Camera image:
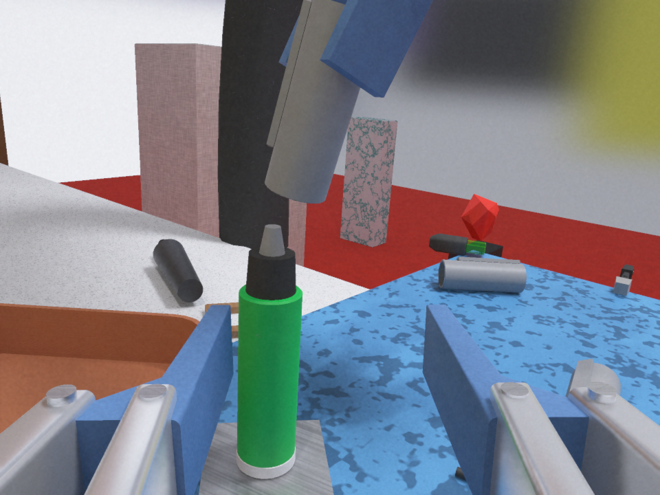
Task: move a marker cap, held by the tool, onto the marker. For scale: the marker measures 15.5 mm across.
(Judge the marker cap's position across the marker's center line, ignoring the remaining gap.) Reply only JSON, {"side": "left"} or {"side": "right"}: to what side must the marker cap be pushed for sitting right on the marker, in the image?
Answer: {"side": "left"}
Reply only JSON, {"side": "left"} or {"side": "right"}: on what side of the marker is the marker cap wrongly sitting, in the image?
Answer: {"side": "right"}
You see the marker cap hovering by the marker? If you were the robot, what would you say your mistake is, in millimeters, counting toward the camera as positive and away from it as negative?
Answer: -12.9 mm
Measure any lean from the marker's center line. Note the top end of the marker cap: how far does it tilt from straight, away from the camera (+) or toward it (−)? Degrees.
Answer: -6°
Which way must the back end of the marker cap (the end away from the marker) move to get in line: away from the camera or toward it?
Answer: Away from the camera
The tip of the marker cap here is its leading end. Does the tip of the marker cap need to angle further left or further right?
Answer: Further right
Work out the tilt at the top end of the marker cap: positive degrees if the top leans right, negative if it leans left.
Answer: +13°
